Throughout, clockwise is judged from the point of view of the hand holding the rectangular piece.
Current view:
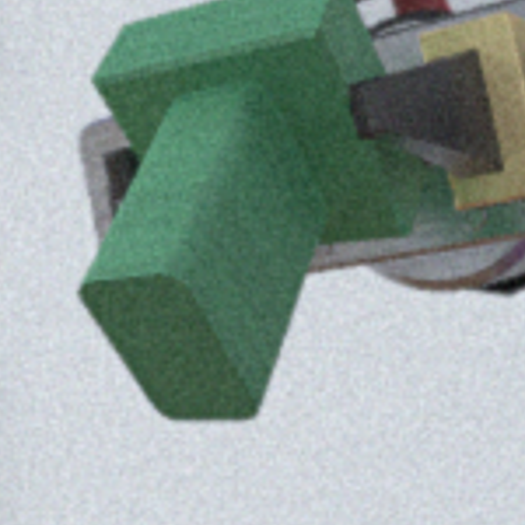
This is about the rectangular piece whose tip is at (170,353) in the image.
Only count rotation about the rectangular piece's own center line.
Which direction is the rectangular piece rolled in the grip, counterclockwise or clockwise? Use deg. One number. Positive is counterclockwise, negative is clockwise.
+5

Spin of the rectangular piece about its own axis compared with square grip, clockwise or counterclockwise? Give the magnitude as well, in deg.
5° counterclockwise
